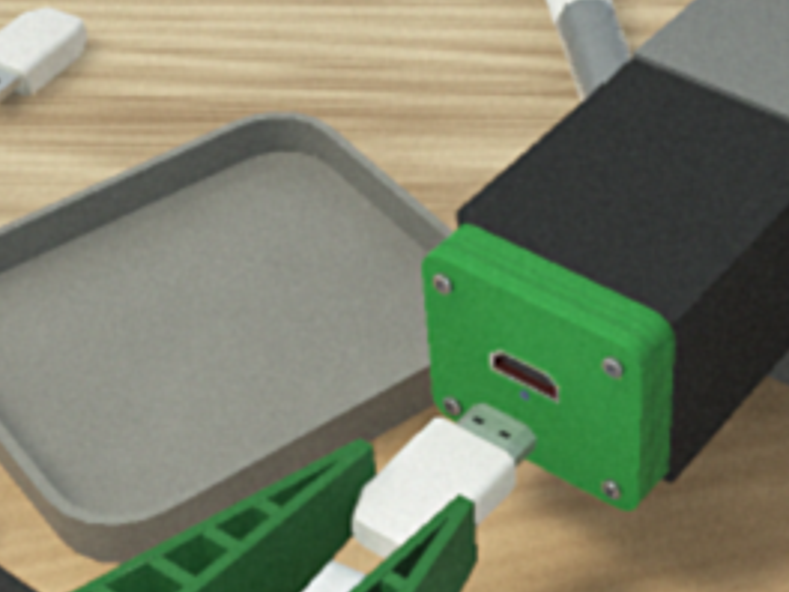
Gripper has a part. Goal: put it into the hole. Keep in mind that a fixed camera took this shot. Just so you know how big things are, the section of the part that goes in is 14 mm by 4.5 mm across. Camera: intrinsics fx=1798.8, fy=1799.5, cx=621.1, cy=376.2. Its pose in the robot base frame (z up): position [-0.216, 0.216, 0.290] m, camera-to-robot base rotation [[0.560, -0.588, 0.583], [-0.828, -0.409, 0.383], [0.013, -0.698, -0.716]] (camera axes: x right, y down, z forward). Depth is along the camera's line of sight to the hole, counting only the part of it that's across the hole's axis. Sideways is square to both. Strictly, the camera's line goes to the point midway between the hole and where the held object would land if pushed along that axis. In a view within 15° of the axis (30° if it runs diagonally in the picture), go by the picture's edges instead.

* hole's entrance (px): [524, 374]
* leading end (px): [506, 421]
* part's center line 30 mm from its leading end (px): [403, 525]
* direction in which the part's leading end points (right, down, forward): [0.56, -0.59, 0.58]
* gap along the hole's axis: 8.1 mm
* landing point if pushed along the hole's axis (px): [532, 395]
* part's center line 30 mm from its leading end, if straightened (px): [403, 525]

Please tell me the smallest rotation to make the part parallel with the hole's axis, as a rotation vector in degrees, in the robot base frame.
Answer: [0, 0, 0]

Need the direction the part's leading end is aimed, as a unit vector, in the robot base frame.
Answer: [1.00, 0.00, 0.00]

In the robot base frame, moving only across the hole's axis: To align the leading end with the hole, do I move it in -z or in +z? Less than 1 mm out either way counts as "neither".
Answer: +z

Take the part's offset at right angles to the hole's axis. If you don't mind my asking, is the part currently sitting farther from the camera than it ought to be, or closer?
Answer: farther

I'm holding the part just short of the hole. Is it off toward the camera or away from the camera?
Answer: It's off away from the camera.

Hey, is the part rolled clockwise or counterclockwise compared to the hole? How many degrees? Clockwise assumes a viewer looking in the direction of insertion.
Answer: 0°

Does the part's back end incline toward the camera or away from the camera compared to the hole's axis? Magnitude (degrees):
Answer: 0°
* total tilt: 0°
